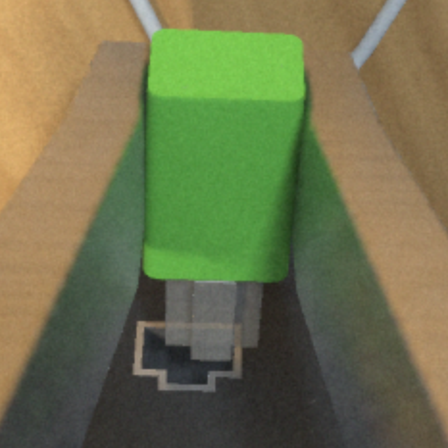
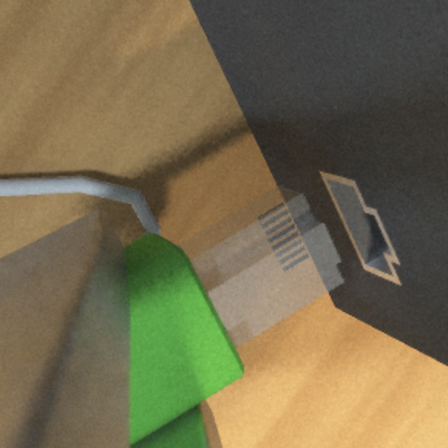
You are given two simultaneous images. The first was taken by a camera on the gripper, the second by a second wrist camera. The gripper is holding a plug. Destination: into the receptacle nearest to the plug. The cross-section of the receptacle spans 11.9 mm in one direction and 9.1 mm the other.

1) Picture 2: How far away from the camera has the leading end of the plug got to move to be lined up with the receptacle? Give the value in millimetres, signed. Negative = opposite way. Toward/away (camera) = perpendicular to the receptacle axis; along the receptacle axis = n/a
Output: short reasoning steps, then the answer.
Picture 2: tip at (312, 232), receptacle at (359, 227)
Picture 1: tip at (211, 326), receptacle at (188, 349)
Let g be the gap along the axis, d the offset away from picture 2's camera, and s the offset downward in picture 2
s ≈ -2.3 mm
In picture 2 it looks 4.7 mm out along the axis: 0.95 g + 0.32 d = 4.7
In picture 1 it looks 2.8 mm out along the axis: 0.62 g + 0.72 d - 0.3 s = 2.8
Solving: g = 5.6 mm, d = -1.9 mm
Answer: 1.9
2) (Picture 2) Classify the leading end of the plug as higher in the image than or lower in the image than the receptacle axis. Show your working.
Tip at (312, 232), receptacle at (359, 227)
Gap along the axis ≈ 5.6 mm
Pushed straight in, it lands at (353, 206)
Its miss has a component of 20.4 px up in the image
Scale that way ≈ 8.79 px/mm
Offset = 20.4 / 8.79 = 2.3 mm
Answer: Higher
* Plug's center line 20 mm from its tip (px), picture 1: (218, 218)
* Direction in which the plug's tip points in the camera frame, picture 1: [-0.10, 0.76, 0.64]
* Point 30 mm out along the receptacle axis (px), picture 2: (137, 362)
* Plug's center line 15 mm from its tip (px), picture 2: (199, 300)
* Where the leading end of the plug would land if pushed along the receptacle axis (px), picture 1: (210, 354)
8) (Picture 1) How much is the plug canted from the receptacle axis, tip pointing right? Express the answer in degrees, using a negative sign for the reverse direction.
0
